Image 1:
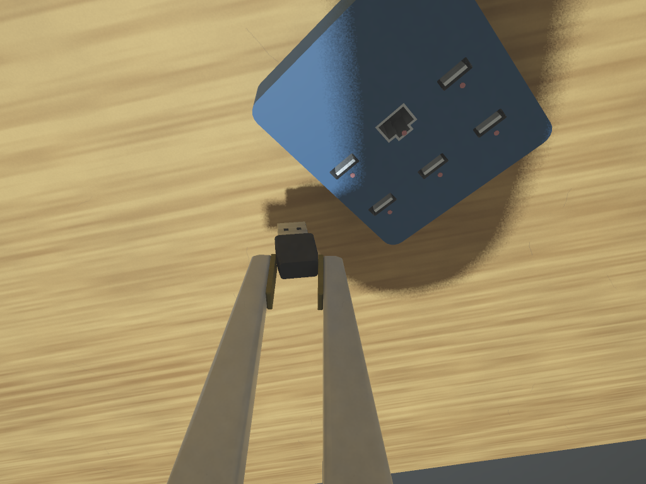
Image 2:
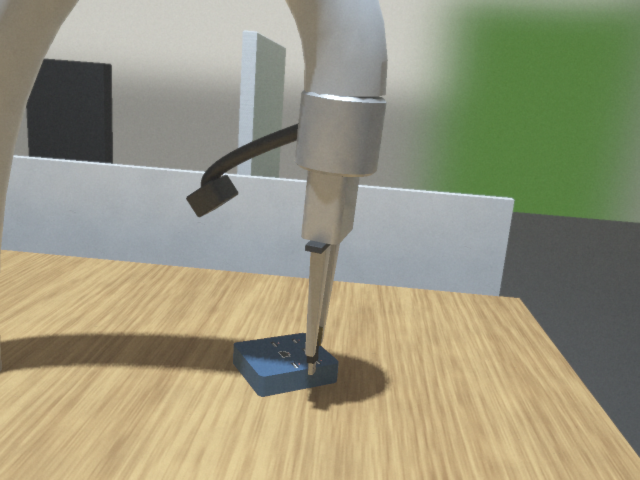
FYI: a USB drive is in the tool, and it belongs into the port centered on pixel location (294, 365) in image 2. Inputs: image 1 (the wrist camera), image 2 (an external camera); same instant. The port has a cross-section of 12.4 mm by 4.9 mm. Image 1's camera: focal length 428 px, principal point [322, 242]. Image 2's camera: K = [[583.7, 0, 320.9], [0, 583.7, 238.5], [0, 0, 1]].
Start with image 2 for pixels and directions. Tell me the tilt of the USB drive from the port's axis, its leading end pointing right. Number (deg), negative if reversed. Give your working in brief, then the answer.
Leading end at [311, 372]
10 mm back along its center line: [312, 363]
If it were straight, that would be at [312, 363]
The difference has a component of 0.3 px left
At about 1.02 px/mm, that's 0.3 / 1.02 = 0.3 mm
Its back end leans asin(0.3 / 10) = 2° that way, so its leading end points right
Final answer: 2

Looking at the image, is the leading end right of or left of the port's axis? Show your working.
Leading end at [311, 372], port at [294, 365]
Gap along the axis ≈ 7.1 mm
Pushed straight in, it lands at [311, 379]
Its miss has a component of 17.6 px right
Scale that way ≈ 1.0 px/mm
Offset = 17.6 / 1.0 = 17.6 mm
Final answer: right

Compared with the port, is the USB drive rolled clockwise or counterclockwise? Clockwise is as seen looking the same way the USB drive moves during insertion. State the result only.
clockwise

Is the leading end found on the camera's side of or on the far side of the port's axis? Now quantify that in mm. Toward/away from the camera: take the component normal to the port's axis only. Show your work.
Image 2: leading end at [311, 372], port at [294, 365]
Image 1: leading end at [291, 226], port at [344, 166]
Let g be the gap along the axis, d the offset away from image 2's camera, and s the offset to the right in image 2
s ≈ 17.7 mm
In image 2 it looks -6.4 mm out along the axis: 0.89 g + 0.45 d - 0.01 s = -6.4
In image 1 it looks -26.7 mm across the axis (right is positive): 1.0 d + 0.06 s = -26.7
Solving: g = 7.0 mm, d = -27.8 mm
Final answer: camera's side, 27.8 mm

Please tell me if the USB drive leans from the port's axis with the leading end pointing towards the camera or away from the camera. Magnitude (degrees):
towards, 7 degrees

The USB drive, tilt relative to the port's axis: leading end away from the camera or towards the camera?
towards

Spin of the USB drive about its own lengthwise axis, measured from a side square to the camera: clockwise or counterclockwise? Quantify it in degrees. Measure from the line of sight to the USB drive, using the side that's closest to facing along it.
Hard to tell from this view: somewhere between 28 degrees clockwise and 10 degrees counterclockwise. I'd look again from closer, or from another side.
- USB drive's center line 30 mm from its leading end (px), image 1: [299, 268]
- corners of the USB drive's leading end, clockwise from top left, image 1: [277, 223], [305, 221], [305, 230], [277, 232]
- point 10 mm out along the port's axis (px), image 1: [346, 178]
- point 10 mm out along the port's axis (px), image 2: [295, 356]
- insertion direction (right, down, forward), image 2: [-0.08, 0.96, 0.25]
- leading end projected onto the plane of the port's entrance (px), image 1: [291, 217]
